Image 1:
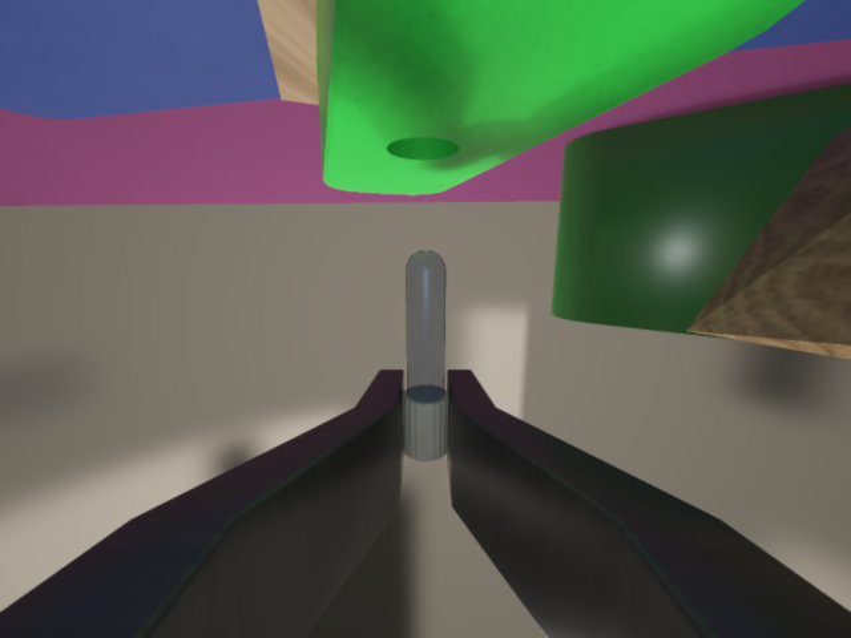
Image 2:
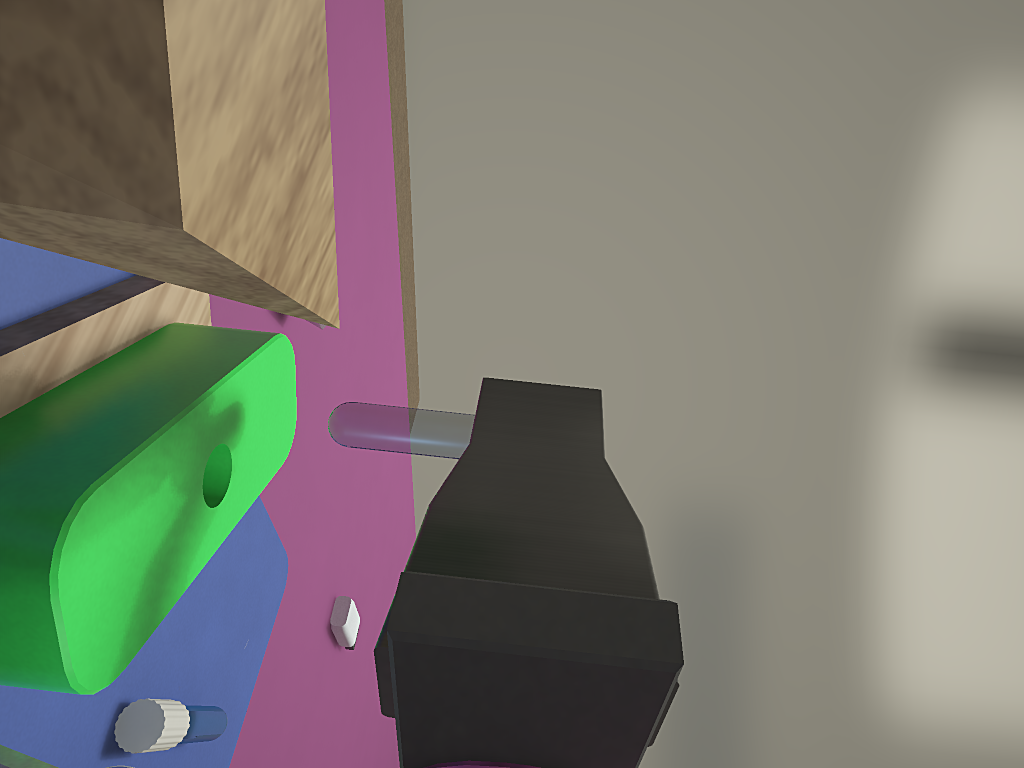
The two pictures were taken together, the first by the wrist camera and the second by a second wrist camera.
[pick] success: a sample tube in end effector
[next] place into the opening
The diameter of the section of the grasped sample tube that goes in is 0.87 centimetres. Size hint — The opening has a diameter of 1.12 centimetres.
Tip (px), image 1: (425, 250)
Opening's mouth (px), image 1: (422, 149)
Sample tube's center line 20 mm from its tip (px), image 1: (425, 341)
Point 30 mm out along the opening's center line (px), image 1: (423, 336)
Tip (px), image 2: (329, 422)
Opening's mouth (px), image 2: (218, 475)
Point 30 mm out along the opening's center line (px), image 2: (388, 494)
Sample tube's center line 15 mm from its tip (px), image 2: (407, 430)
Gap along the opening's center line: 15.2 mm
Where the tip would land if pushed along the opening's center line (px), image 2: (250, 413)
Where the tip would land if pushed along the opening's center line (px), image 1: (425, 173)
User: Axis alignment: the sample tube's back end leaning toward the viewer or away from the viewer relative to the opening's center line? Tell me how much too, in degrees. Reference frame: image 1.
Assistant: 0.0 degrees
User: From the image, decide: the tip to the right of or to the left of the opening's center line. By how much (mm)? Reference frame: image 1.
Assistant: Right, 0.5 mm
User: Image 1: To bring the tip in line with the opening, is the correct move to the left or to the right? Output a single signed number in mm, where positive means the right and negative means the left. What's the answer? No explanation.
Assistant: -0.5
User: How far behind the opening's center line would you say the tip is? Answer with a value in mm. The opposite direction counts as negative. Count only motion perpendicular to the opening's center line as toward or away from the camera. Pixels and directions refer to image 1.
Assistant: 15.6
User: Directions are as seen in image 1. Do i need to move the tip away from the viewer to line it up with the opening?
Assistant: No
